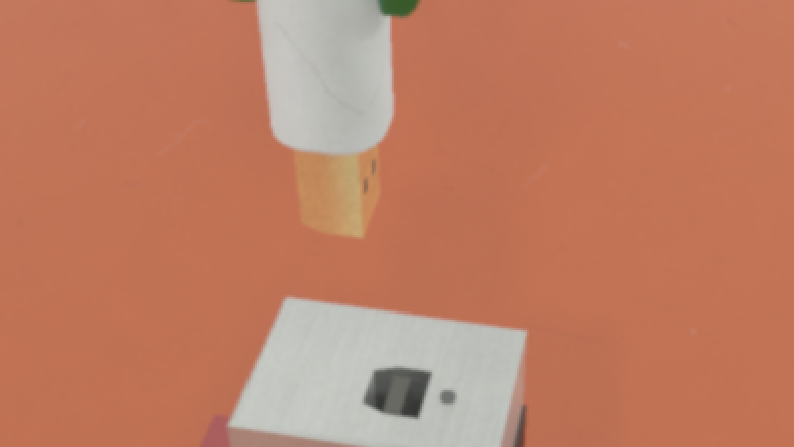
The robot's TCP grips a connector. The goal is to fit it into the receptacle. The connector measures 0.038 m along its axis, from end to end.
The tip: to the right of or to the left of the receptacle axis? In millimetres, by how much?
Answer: Left, 5.4 mm

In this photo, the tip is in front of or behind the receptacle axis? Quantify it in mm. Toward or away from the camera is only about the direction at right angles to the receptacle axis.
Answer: Behind, 1.9 mm

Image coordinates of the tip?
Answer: [340, 213]

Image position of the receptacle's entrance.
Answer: [396, 390]

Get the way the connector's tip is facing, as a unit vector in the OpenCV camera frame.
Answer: [0.00, 0.74, 0.67]

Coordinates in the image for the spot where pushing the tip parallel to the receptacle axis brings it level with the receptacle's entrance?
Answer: [353, 382]
